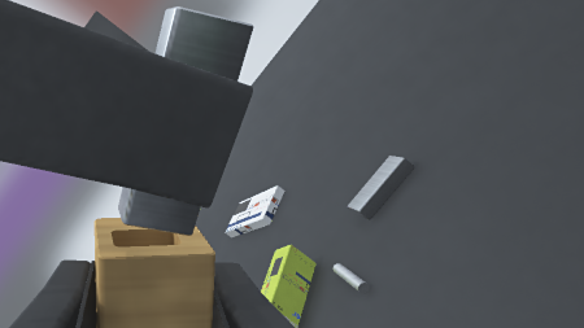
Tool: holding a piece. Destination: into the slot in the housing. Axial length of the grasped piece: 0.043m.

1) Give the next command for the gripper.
Swing the piece's rear end 14° left, pivoting on its tip. Shift the piece 2 mm left and 14 mm away from the camera. Then push it straight in.
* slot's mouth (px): (145, 237)
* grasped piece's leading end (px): (153, 221)
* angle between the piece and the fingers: 85°
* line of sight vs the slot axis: 69°
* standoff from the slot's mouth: 9 mm
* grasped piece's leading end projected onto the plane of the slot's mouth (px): (153, 260)
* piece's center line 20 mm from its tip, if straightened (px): (154, 130)
